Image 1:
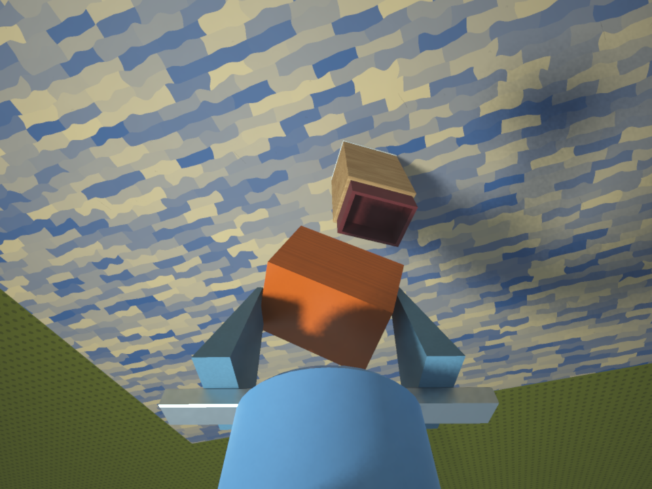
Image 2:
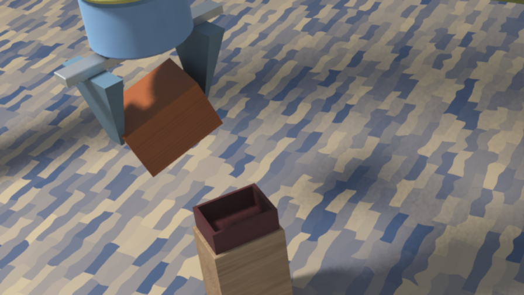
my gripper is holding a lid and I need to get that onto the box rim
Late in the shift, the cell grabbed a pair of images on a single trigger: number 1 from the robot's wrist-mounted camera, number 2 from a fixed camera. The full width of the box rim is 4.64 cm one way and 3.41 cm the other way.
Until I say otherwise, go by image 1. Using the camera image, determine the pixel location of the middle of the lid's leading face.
(341, 275)
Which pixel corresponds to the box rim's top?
(376, 220)
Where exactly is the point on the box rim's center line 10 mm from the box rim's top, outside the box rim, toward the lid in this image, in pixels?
(378, 228)
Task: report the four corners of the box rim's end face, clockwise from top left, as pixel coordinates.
(352, 190), (417, 207), (398, 247), (337, 233)
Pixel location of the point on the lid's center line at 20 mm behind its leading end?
(328, 300)
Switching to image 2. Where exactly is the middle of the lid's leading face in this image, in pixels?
(175, 135)
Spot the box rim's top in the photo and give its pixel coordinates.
(234, 208)
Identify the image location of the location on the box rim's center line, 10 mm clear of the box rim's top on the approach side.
(232, 196)
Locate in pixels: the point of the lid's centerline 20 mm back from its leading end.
(159, 113)
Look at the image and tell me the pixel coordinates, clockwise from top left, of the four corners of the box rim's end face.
(192, 207), (254, 182), (277, 209), (212, 235)
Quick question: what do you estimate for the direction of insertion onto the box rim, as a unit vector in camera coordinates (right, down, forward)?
[0.11, 0.82, 0.57]
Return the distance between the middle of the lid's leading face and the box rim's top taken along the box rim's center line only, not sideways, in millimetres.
68.8
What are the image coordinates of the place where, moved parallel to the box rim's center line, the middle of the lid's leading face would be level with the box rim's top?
(193, 223)
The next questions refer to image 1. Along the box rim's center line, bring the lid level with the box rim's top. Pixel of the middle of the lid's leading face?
(337, 209)
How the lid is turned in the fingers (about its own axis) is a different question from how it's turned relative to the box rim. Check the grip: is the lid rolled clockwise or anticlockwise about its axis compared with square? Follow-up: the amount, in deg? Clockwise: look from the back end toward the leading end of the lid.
14° clockwise
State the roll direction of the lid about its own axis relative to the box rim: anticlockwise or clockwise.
Anticlockwise
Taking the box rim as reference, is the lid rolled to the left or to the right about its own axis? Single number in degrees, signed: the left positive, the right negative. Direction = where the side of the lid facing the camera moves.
3
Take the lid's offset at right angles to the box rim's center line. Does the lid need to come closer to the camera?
No.
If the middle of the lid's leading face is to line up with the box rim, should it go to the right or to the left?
Right
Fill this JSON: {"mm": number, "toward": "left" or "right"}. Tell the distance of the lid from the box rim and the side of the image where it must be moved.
{"mm": 25.2, "toward": "right"}
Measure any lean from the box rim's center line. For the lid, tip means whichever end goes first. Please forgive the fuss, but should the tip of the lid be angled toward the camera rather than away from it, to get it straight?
Yes
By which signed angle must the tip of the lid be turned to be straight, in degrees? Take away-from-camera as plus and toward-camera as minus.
-9°
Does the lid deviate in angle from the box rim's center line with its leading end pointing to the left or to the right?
Right
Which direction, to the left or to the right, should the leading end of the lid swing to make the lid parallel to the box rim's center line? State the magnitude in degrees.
18° left
